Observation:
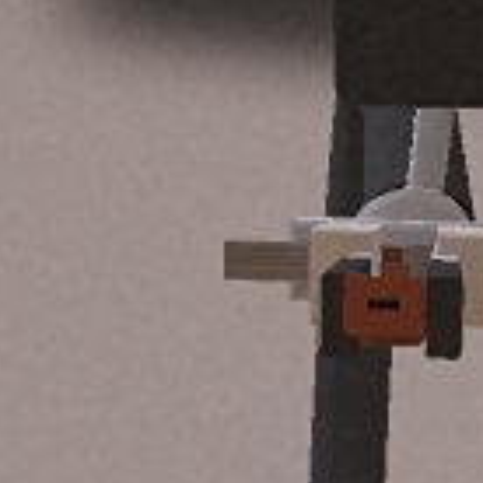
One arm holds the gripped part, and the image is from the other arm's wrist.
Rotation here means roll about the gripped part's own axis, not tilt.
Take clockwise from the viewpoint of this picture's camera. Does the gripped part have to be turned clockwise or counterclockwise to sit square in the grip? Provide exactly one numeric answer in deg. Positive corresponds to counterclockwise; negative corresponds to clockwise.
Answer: 0
